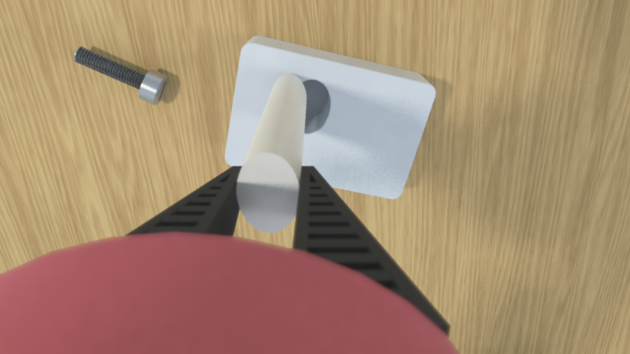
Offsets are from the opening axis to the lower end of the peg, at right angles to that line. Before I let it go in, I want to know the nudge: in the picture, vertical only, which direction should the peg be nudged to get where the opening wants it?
Down
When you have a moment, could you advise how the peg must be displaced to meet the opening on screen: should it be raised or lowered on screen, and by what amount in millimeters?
Lowered, 4.4 mm
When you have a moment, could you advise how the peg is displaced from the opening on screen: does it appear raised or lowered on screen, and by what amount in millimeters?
Raised, 4.4 mm
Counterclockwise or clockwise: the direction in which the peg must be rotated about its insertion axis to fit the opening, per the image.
clockwise
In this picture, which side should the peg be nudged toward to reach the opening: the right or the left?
It should be nudged toward the right.
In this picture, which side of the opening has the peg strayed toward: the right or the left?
It has strayed toward the left.
